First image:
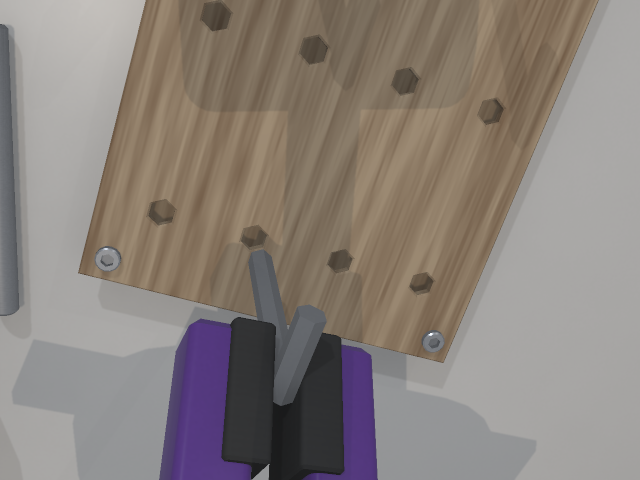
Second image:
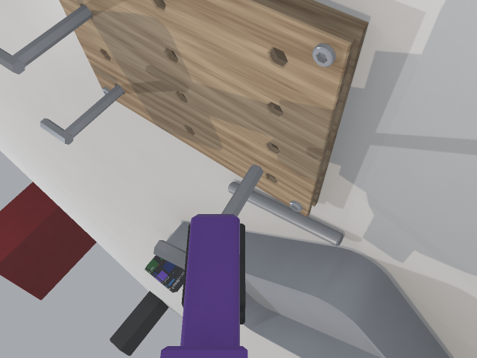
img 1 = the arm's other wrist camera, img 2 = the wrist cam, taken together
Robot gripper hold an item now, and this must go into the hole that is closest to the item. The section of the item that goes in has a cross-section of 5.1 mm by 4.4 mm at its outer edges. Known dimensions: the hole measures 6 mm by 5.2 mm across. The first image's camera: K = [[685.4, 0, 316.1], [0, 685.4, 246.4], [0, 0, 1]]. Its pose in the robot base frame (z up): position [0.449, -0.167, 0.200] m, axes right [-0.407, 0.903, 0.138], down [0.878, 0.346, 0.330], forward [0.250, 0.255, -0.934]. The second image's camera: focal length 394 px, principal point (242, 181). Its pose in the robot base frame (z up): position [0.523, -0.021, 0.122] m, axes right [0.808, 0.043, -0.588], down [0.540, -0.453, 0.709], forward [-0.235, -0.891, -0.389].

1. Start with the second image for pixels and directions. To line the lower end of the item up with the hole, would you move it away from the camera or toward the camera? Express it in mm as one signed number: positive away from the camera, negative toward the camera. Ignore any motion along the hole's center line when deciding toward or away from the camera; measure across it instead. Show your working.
The second image: tip at (257, 168), hole at (272, 148)
The first image: tip at (259, 258), hole at (253, 238)
Let g be the gap along the axis, d the offset away from the second image's camera, and s the offset to the right in the second image
s ≈ 0.3 mm
In the second image it looks 8.6 mm out along the axis: 0.87 g + 0.49 d = 8.6
In the first image it looks 4.3 mm out along the axis: 0.32 g - 0.68 d + 0.66 s = 4.3
Solving: g = 10.5 mm, d = -1.1 mm
Final answer: 1.1
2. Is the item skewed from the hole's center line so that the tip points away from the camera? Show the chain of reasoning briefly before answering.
If it were straight, the item would be seen about 64° from end-on
It's seen about 57° from end-on
Its rear end leans 64 - 57 = 7° toward the camera, so its tip points away from the camera
Final answer: yes
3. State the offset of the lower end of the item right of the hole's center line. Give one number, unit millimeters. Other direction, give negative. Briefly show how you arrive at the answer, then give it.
Tip at (257, 168), hole at (272, 148)
Gap along the axis ≈ 10.5 mm
Pushed straight in, it lands at (274, 148)
Its miss has a component of 0.9 px right
Scale that way ≈ 2.8 px/mm
Offset = 0.9 / 2.8 = 0.3 mm
Final answer: 0.3
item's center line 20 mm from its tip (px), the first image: (270, 312)
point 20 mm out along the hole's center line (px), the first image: (259, 270)
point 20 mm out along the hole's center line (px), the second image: (239, 188)
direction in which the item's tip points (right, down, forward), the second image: [0.45, -0.73, 0.51]
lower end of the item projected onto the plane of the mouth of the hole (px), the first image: (256, 242)
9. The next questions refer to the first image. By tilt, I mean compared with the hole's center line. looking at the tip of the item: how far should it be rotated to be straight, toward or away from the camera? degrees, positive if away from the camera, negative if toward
+10°
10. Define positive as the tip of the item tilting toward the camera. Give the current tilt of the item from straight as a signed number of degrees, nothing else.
10
